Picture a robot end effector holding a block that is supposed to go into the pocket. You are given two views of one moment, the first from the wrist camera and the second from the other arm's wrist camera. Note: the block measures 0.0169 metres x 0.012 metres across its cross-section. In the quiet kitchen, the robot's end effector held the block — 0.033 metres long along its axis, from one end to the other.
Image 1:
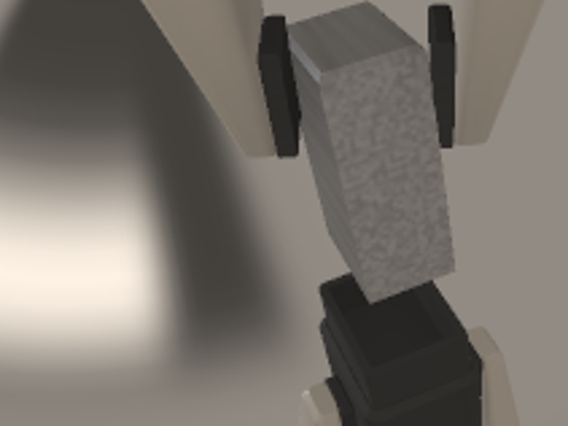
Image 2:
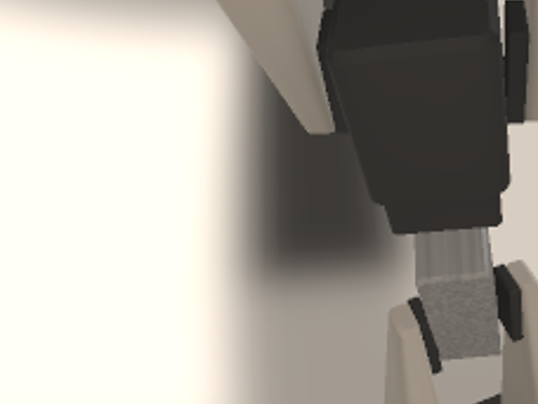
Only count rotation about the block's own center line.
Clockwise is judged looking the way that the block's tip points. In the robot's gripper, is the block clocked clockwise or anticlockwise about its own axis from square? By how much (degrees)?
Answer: 21° anticlockwise
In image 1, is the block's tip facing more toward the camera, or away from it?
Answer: away
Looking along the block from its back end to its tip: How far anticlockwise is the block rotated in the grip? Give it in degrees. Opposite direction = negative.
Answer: 21
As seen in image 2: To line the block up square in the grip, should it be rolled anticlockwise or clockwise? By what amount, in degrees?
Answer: 21° anticlockwise
